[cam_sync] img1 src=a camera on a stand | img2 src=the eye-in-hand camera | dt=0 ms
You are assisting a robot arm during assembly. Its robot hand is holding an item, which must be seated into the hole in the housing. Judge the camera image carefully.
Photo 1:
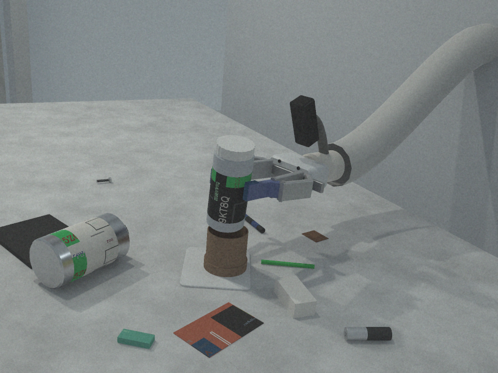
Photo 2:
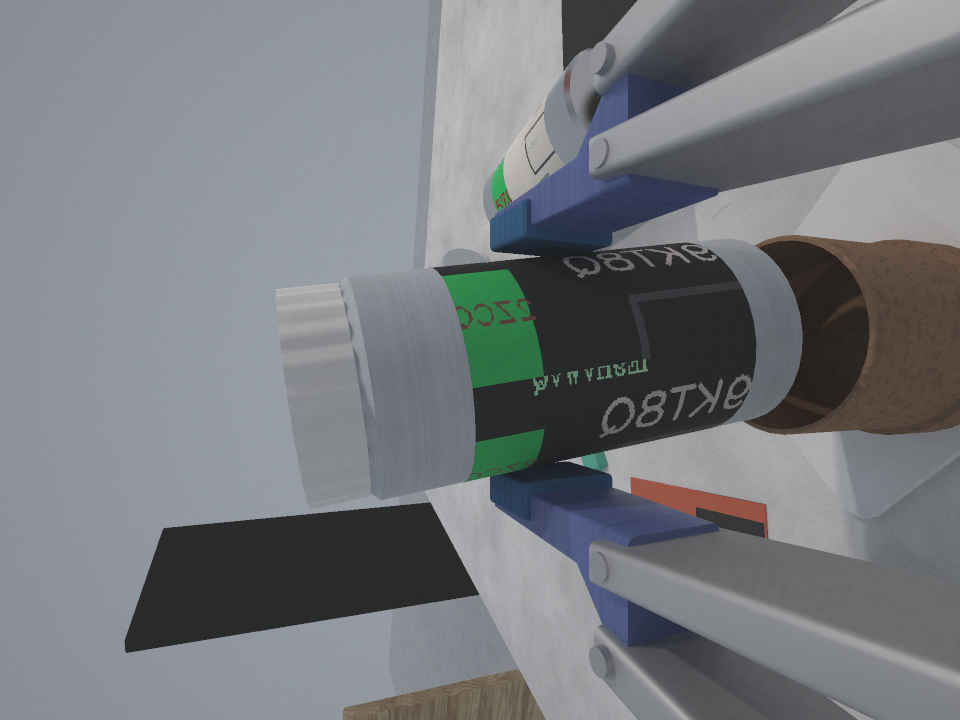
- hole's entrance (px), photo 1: (227, 229)
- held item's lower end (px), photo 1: (225, 222)
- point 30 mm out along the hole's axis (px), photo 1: (229, 208)
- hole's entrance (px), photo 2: (773, 335)
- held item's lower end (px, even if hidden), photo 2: (730, 329)
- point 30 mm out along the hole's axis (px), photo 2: (683, 333)
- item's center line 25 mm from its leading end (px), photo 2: (650, 342)
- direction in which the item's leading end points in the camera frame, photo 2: [0.95, -0.15, 0.28]
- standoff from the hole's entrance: 0.0105 m
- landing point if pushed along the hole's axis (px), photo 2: (760, 330)
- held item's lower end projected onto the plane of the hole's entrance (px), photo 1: (224, 230)

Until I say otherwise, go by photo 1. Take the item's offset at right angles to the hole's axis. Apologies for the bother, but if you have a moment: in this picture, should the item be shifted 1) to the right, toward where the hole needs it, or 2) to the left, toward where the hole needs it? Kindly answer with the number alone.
1

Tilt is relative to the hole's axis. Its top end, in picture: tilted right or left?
right

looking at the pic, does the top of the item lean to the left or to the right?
right

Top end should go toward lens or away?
away

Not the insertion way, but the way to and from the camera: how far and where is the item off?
1.9 mm too close to the camera

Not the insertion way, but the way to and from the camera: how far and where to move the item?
1.9 mm farther from the camera
